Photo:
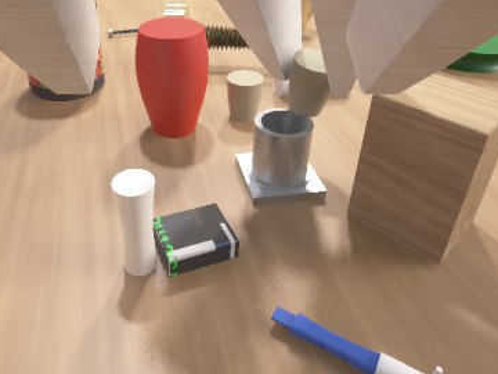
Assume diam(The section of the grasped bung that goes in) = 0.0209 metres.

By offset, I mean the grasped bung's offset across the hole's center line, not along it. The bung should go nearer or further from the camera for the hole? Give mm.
Nearer, 14.2 mm.
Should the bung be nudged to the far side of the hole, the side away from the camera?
No
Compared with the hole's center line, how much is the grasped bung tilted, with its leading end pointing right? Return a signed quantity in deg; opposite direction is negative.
-7
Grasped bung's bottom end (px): [304, 107]
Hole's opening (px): [283, 121]
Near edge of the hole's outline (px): [282, 133]
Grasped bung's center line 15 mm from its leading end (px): [311, 81]
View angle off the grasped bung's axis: 58 degrees
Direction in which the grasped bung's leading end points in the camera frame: [-0.08, 0.81, 0.58]
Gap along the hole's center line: 1.3 mm
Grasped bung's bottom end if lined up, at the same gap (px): [284, 119]
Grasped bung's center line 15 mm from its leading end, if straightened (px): [307, 79]
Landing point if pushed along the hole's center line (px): [303, 109]
